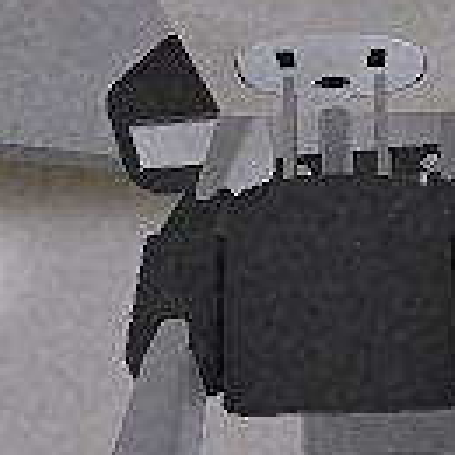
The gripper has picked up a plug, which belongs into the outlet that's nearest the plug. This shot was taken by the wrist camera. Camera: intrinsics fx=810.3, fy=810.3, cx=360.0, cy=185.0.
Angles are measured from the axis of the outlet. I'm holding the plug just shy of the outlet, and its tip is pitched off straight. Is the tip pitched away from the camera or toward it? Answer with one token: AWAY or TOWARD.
AWAY

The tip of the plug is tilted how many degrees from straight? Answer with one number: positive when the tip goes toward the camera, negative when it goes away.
-7°

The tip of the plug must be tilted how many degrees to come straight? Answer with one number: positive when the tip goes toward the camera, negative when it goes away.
+7°
